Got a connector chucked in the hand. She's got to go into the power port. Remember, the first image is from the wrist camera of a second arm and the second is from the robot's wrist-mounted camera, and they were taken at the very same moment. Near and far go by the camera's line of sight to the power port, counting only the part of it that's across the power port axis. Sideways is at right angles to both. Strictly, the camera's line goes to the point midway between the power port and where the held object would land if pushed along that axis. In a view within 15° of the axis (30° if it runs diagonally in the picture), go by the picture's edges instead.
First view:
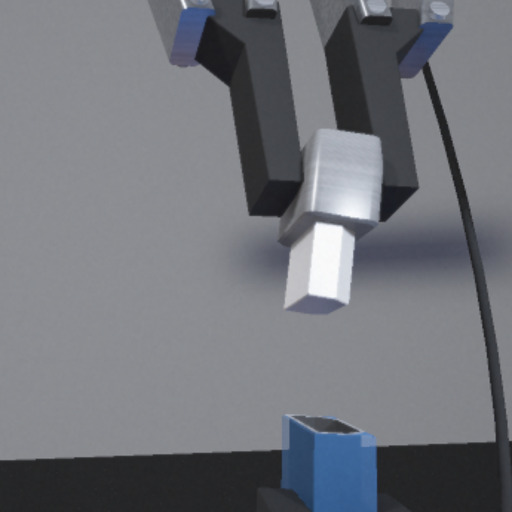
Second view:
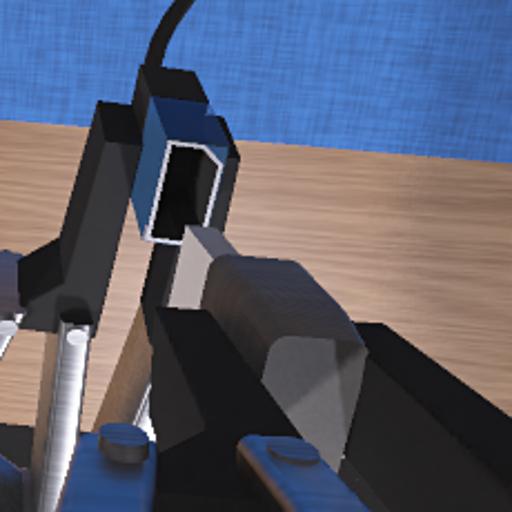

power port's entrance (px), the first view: [325, 424]
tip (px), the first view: [316, 306]
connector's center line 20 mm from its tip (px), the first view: [325, 215]
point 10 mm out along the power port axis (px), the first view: [325, 374]
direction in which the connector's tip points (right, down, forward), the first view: [-0.19, 0.95, -0.25]
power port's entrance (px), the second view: [185, 195]
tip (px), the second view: [198, 282]
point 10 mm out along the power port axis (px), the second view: [196, 226]
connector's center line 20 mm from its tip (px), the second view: [252, 356]
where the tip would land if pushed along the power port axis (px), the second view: [171, 198]
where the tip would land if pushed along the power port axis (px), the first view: [315, 424]
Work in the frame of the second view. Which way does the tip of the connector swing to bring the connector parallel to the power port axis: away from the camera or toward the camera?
toward
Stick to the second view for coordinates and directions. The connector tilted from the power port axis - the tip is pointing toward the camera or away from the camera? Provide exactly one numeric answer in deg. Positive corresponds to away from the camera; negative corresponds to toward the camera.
4
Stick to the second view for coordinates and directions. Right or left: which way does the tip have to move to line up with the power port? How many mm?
3 mm right
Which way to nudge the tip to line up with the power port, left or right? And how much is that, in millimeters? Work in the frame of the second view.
3 mm right
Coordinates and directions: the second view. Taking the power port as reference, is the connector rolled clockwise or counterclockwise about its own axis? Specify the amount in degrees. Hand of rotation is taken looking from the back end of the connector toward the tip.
2° clockwise
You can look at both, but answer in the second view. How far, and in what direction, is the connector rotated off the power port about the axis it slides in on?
2 degrees clockwise
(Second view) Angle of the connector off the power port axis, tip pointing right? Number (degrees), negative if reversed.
-11
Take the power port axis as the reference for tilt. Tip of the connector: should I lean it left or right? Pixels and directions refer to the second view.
Right.
